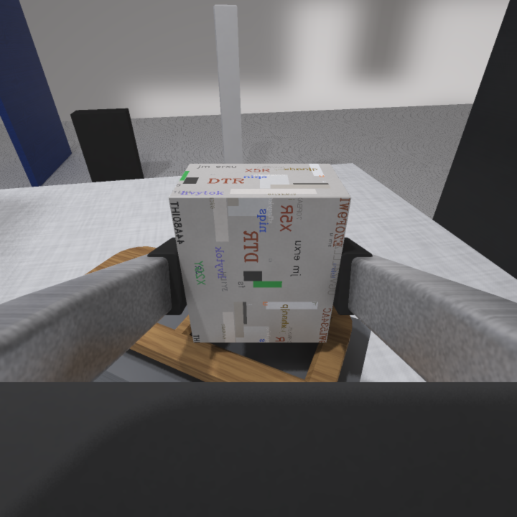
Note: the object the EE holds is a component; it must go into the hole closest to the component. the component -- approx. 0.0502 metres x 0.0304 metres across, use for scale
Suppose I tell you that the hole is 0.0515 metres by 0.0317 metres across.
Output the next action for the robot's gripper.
Turn the component 25° clockwise, as seen from its rear end. Then guide it straight in.

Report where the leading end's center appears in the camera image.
[259, 314]

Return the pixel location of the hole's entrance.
[259, 325]

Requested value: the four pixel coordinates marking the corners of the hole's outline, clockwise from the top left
[225, 287], [327, 319], [305, 376], [188, 331]

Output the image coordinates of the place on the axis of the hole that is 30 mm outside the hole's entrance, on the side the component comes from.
[259, 269]

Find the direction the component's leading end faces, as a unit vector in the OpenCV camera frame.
[0.00, 0.83, 0.56]

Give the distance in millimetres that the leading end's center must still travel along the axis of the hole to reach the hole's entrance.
6.7 mm

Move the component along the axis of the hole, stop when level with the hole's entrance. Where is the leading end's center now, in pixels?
[259, 326]

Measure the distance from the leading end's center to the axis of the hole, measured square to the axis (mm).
0.5 mm
